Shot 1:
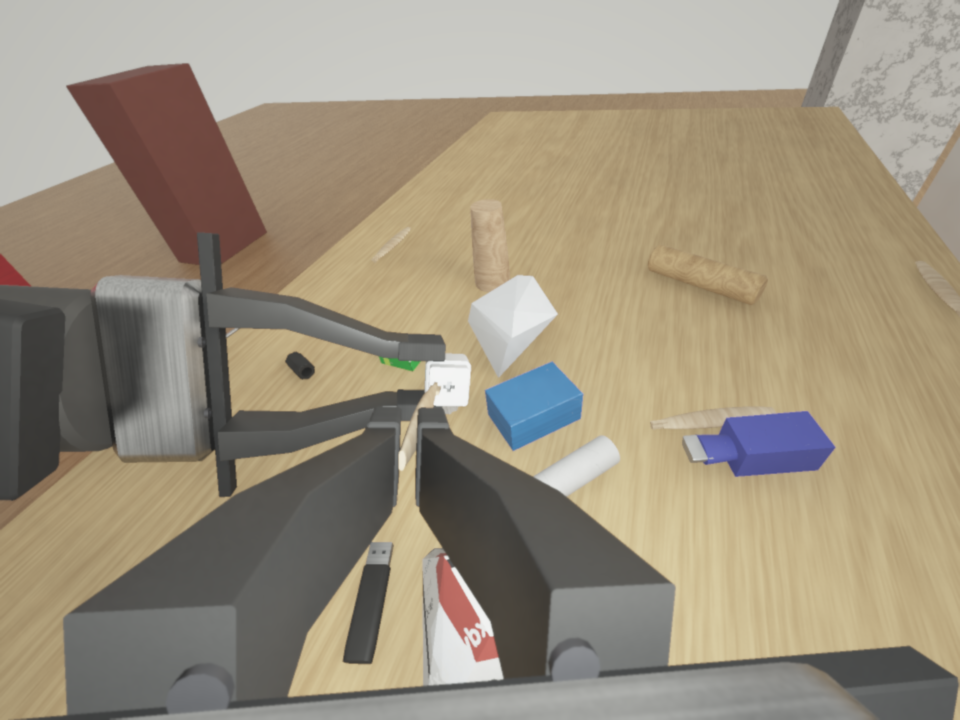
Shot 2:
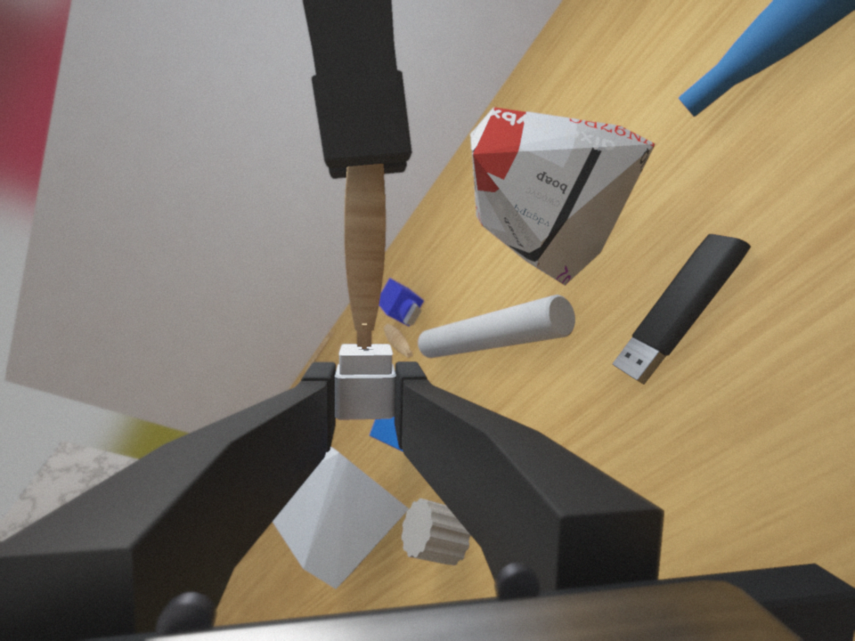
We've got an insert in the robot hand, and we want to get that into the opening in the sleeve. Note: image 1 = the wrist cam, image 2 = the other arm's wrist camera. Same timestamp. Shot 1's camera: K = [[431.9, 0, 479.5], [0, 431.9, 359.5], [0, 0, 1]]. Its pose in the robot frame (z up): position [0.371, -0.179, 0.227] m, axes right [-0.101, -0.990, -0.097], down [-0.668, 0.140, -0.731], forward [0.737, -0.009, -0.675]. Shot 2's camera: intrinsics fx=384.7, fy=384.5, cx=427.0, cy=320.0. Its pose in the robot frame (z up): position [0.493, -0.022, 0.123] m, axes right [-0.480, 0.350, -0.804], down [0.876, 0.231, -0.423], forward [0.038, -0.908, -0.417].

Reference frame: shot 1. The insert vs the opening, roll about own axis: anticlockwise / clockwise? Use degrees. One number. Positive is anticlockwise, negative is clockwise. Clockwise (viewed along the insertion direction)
0
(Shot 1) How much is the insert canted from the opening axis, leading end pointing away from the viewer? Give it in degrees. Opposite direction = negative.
3
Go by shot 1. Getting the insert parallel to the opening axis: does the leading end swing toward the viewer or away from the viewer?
Toward
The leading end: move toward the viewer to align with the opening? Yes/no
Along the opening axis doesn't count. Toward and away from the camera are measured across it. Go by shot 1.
No
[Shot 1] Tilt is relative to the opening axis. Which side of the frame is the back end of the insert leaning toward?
Left
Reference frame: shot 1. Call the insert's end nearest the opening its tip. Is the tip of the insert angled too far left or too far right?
Too far right
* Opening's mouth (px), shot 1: (448, 386)
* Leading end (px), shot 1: (435, 386)
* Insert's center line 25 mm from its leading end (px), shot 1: (427, 404)
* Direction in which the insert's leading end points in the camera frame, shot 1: [0.04, -0.24, 0.97]
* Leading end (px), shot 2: (364, 346)
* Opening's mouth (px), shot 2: (366, 349)
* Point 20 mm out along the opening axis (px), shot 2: (366, 298)
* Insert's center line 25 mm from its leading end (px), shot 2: (364, 280)
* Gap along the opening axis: 2.5 mm
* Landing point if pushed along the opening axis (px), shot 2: (364, 353)
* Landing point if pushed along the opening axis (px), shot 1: (435, 385)
